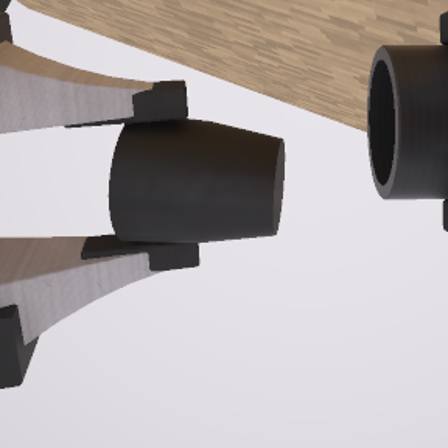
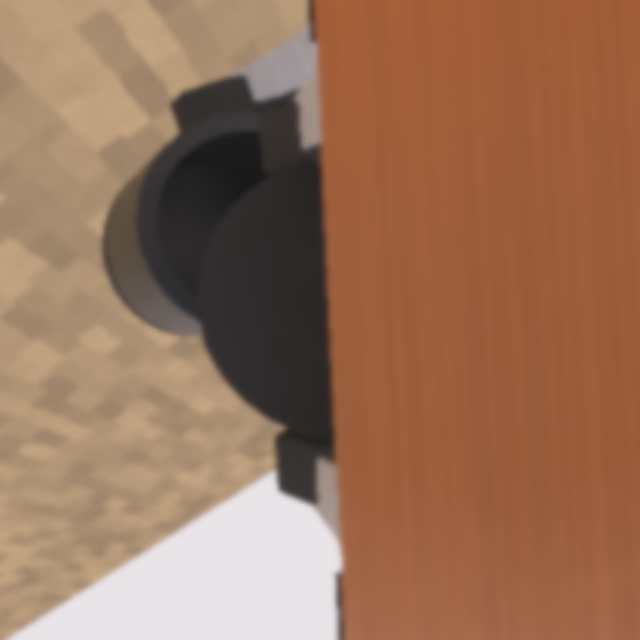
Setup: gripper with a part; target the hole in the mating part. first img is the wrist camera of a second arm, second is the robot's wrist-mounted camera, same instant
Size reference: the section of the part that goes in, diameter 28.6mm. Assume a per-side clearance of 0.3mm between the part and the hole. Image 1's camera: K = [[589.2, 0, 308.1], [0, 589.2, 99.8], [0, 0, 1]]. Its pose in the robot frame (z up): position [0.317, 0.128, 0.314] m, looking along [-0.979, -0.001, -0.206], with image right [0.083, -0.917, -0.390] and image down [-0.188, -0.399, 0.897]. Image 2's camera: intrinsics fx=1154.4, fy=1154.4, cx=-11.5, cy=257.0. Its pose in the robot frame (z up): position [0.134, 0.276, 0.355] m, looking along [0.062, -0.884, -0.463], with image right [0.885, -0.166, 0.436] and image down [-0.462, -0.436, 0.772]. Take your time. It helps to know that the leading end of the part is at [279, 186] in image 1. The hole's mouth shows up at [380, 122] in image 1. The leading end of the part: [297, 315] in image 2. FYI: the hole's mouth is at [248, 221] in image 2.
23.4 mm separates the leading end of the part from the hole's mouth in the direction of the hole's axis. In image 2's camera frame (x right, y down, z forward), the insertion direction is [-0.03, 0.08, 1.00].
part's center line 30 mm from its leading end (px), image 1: [154, 177]
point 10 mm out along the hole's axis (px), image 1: [337, 122]
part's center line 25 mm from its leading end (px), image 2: [326, 304]
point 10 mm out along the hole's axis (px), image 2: [265, 214]
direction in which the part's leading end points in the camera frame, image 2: [0.13, 0.10, 0.99]
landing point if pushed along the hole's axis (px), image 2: [253, 320]
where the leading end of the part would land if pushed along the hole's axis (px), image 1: [377, 184]
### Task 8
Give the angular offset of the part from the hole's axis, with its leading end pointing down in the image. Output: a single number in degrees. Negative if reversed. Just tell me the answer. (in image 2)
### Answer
+1
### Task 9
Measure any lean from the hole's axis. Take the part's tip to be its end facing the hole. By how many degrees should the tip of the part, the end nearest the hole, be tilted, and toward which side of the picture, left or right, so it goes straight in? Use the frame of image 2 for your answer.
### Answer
9° to the left
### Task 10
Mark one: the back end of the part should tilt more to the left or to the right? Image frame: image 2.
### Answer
right
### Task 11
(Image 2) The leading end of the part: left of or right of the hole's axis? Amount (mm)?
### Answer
right, 0.5 mm
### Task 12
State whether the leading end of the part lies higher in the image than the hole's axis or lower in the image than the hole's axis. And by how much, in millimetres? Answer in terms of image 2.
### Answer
lower, 15.5 mm
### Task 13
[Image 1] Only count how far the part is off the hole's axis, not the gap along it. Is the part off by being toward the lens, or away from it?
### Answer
Away from the lens, 5.4 mm.
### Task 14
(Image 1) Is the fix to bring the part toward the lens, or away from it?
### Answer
Toward the lens, 5.4 mm.
